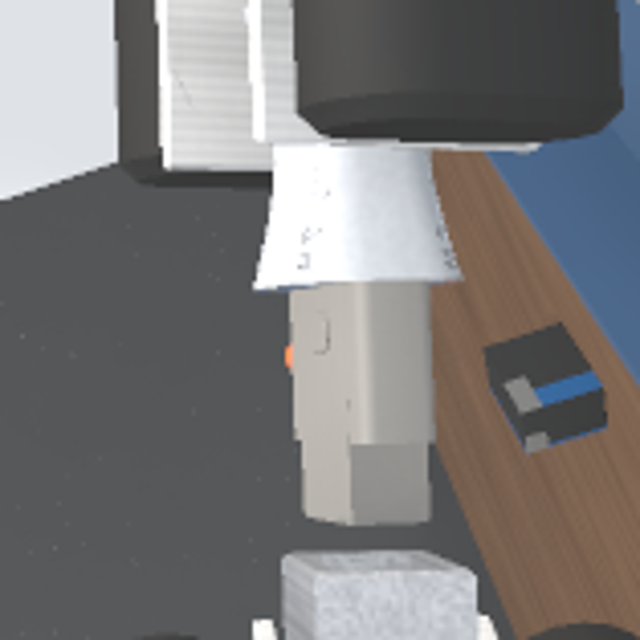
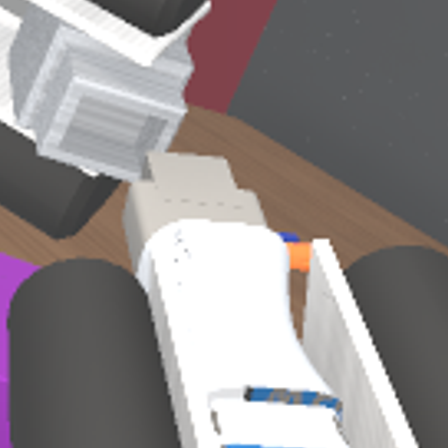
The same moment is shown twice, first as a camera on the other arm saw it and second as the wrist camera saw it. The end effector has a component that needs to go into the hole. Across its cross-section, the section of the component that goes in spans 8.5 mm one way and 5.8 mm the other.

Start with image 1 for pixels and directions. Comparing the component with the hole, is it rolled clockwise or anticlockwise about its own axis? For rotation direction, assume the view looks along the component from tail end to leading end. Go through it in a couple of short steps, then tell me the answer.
Across its leading end, its midline runs from x=329, y=521 to x=401, y=518
Matched to the hole, that would run from x=327, y=520 to x=404, y=518
So it's rolled about 13° anticlockwise
Answer: anticlockwise
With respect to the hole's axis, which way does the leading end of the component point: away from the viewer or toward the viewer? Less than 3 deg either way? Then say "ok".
ok
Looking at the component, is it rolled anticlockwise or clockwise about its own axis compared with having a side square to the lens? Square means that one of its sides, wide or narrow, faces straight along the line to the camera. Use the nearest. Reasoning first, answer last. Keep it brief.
Across its leading end, its midline runs from x=329, y=521 to x=401, y=518
Square to the camera, that would run from x=326, y=520 to x=405, y=519
So it's rolled about 24° anticlockwise
Answer: anticlockwise
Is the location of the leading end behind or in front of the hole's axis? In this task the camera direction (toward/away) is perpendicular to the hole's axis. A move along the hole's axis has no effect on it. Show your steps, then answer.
Image 1: leading end at x=365, y=519, hole at x=373, y=560
Image 2: leading end at x=180, y=176, hole at x=112, y=134
Let g be the gap along the axis, d the offset away from image 1's camera, and s the offset to the right in image 1
s ≈ -0.4 mm
In image 1 it looks 2.9 mm out along the axis: 0.99 g + 0.11 d = 2.9
In image 2 it looks 5.9 mm across the axis (right is positive): 0.7 d - 0.71 s = 5.9
Solving: g = 2.0 mm, d = 8.0 mm
Answer: behind
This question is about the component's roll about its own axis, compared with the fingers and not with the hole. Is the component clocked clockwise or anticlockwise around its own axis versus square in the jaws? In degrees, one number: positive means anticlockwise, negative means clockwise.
-9
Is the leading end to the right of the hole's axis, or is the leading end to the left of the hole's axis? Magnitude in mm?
0.4 mm left
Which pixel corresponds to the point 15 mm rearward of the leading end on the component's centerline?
x=357, y=309
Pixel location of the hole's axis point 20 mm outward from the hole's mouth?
x=360, y=260
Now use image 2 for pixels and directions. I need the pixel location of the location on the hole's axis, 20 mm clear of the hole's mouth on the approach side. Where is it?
x=140, y=256
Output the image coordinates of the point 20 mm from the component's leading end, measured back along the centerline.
x=217, y=304
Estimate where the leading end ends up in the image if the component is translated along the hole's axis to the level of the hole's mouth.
x=176, y=165
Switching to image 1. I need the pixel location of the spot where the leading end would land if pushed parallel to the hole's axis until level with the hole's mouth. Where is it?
x=367, y=548
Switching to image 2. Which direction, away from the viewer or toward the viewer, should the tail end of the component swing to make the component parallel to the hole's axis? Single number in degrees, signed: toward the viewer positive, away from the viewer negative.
0
